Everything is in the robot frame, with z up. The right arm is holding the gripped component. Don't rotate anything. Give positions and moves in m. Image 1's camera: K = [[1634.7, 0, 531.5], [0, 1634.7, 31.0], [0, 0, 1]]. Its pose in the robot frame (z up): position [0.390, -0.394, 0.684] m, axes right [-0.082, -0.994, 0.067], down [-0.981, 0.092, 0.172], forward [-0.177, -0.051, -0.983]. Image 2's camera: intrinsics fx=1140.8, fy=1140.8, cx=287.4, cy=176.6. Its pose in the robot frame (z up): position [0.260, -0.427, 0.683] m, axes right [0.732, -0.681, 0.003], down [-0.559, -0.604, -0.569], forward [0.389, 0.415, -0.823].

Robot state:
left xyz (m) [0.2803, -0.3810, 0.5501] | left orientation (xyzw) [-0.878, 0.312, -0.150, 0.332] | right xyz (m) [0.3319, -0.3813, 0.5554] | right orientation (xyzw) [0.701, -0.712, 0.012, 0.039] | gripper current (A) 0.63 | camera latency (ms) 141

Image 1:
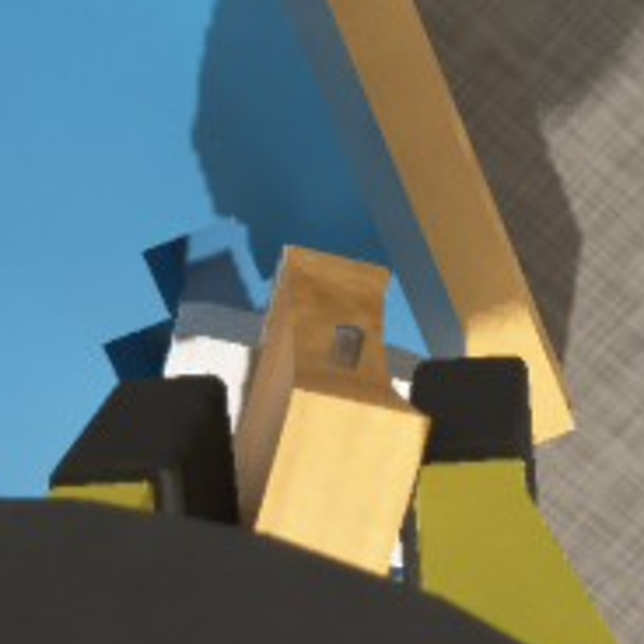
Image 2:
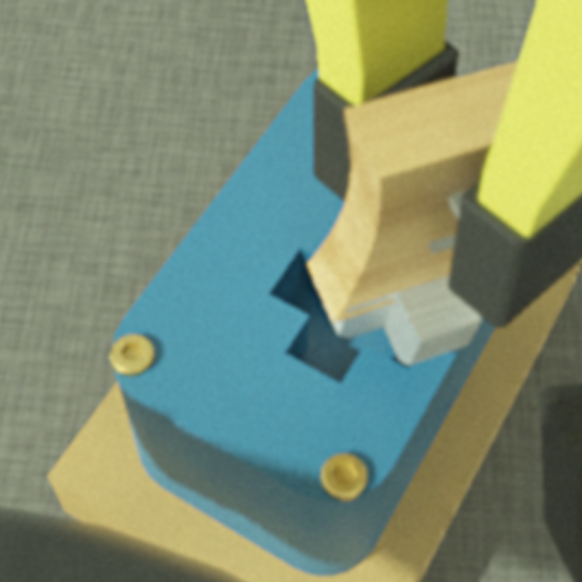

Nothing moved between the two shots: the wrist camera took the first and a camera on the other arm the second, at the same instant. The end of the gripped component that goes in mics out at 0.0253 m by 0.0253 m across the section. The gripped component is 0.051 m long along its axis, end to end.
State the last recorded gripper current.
0.63 A

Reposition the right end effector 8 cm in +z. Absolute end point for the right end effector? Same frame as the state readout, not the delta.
[0.3319, -0.3813, 0.6354]
